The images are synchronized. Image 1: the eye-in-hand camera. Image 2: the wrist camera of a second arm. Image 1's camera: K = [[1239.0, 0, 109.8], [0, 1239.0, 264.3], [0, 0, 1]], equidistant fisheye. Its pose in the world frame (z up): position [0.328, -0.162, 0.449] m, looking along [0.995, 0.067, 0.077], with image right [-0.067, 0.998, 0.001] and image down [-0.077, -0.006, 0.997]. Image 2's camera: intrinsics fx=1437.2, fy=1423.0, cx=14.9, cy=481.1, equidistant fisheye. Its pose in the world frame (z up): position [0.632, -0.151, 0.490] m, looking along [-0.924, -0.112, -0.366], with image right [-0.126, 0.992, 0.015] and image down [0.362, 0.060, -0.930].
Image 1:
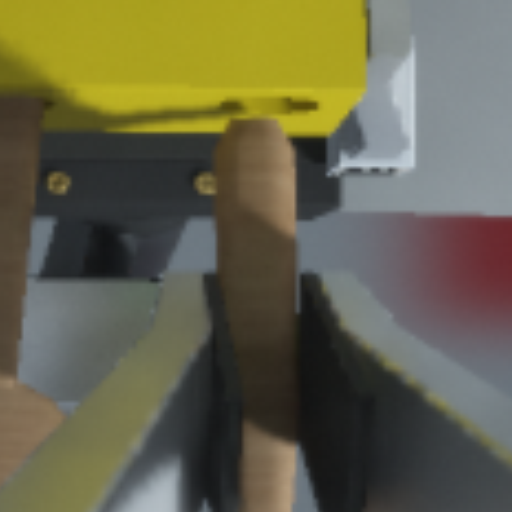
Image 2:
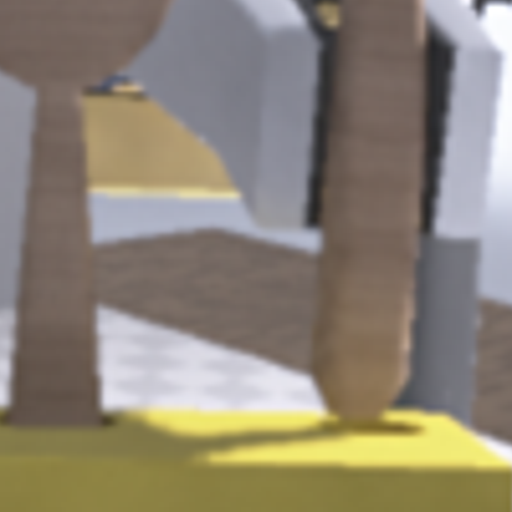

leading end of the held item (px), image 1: (252, 120)
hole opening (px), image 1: (269, 105)
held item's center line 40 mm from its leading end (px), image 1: (259, 431)
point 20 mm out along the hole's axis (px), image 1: (269, 261)
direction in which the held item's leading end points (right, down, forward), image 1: [-0.02, -1.00, 0.05]
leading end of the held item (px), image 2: (354, 414)
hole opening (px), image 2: (368, 426)
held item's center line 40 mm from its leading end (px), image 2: (380, 41)
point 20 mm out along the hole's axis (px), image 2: (376, 243)
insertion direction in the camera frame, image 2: [-0.01, 0.98, 0.22]
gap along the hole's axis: 1.6 mm
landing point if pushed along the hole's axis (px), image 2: (353, 429)
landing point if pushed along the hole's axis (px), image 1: (252, 108)

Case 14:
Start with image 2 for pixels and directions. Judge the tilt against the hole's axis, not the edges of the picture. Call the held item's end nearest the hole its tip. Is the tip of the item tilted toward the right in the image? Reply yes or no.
no

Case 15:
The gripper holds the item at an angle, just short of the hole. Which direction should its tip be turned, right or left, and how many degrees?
Right, 2 degrees

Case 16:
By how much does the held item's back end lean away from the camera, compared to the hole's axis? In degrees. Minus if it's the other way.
-1

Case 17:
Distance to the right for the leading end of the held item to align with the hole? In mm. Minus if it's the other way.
1.6

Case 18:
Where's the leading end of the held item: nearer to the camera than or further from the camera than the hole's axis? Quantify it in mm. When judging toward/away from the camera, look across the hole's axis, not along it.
nearer, 2.1 mm

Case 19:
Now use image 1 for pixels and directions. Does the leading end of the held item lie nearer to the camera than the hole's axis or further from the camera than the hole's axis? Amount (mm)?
further, 1.5 mm
